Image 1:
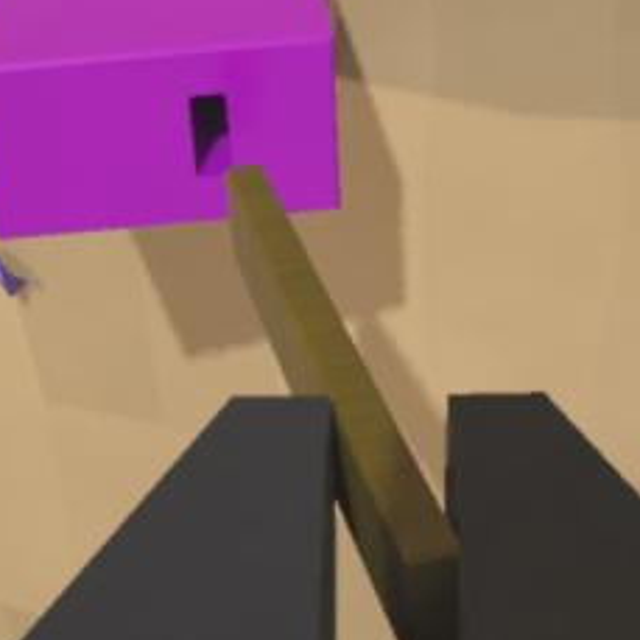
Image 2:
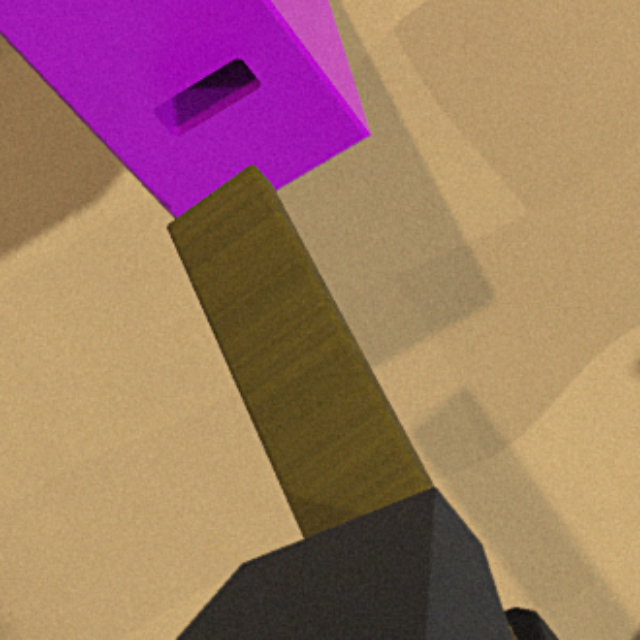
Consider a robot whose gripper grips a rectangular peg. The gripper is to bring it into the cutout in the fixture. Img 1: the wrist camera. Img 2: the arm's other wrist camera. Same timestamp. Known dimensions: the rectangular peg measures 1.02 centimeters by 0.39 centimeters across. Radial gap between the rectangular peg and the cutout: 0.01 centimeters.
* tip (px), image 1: (247, 210)
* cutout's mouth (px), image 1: (210, 136)
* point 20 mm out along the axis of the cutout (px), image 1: (217, 237)
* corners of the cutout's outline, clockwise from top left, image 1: (187, 96), (225, 92), (233, 175), (196, 178)
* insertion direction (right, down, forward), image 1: [-0.16, -0.51, 0.85]
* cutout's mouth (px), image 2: (207, 98)
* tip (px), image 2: (219, 204)
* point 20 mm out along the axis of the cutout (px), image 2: (228, 222)
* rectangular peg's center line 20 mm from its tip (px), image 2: (289, 348)
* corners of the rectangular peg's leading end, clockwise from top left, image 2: (163, 225), (251, 161), (273, 184), (187, 247)
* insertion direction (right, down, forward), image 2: [-0.22, -0.66, 0.72]
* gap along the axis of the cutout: 12.2 mm
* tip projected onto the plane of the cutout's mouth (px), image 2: (206, 131)
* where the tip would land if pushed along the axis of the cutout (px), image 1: (241, 151)
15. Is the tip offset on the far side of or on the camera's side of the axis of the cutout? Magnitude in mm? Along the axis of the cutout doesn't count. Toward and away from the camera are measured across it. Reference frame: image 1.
far side, 2.2 mm
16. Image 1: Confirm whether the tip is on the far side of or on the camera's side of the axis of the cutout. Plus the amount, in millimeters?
far side, 2.2 mm
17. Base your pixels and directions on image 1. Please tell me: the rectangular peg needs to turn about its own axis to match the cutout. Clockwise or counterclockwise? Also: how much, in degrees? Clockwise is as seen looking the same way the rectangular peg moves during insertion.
0°
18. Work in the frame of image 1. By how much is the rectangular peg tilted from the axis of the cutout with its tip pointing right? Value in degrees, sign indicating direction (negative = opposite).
-8
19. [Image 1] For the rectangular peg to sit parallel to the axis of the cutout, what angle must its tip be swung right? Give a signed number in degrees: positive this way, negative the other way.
8
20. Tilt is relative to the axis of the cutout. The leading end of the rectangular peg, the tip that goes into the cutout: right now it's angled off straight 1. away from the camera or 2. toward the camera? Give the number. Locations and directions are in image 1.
1
